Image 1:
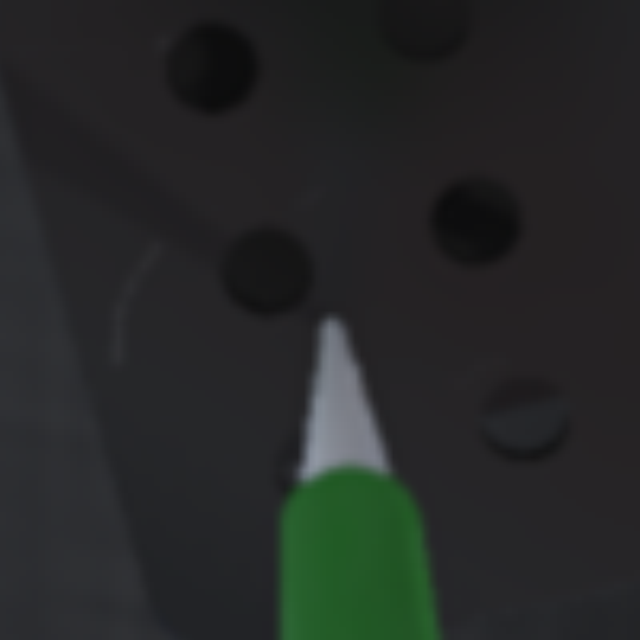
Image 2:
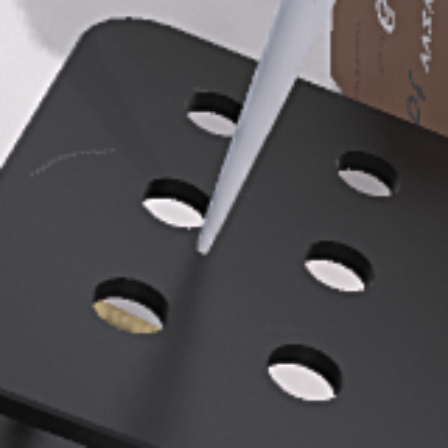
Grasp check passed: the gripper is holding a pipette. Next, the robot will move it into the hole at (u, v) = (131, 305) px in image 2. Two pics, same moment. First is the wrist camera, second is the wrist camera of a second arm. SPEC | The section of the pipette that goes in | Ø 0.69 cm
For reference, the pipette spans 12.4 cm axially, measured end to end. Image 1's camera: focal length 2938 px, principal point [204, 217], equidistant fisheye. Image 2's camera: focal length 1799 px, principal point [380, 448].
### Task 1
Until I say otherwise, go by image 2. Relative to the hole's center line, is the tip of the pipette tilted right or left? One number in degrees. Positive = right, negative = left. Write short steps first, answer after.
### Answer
Tip at [202, 248]
20 mm back along its center line: [270, 86]
If it were straight, that would be at [258, 87]
The difference has a component of 10.9 px right
At about 10.87 px/mm, that's 10.9 / 10.87 = 1.0 mm
Its tail end leans asin(1.0 / 20) = 3° that way, so its tip points left
Final answer: -3

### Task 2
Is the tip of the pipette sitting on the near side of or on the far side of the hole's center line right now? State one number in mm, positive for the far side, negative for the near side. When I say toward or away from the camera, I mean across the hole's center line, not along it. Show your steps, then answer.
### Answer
Image 2: tip at [202, 248], hole at [131, 305]
Image 1: tip at [332, 327], hole at [320, 467]
Let g be the gap along the axis, d the offset away from image 2's camera, and s the offset to the right in image 2
s ≈ 4.7 mm
In image 2 it looks 7.6 mm out along the axis: 0.76 g + 0.65 d - 0.01 s = 7.6
In image 1 it looks -11.6 mm out along the axis: 0.35 g - 0.88 d - 0.32 s = -11.6
Solving: g = 0.2 mm, d = 11.5 mm
Final answer: 11.5

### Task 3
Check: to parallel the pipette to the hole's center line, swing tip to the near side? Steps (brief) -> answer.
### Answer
Tip at [202, 248]
20 mm back along its center line: [270, 86]
If it were straight, that would be at [258, 87]
The difference has a component of 4.9 px to the far side
At about 5.9 px/mm, that's 4.9 / 5.9 = 0.8 mm
Its tail end leans asin(0.8 / 20) = 2° that way, so its tip points to the near side
Final answer: no
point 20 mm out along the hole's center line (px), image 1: [315, 557]
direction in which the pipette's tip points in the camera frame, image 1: [0.02, -0.22, 0.98]
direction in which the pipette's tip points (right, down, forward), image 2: [-0.38, 0.68, 0.63]
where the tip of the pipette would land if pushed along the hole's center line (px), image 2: [201, 250]
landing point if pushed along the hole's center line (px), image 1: [332, 326]

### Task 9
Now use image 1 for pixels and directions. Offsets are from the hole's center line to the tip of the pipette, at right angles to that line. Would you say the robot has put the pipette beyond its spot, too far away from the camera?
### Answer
No

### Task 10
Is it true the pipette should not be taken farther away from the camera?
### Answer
No

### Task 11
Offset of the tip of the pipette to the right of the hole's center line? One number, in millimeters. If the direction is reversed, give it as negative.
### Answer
0.5
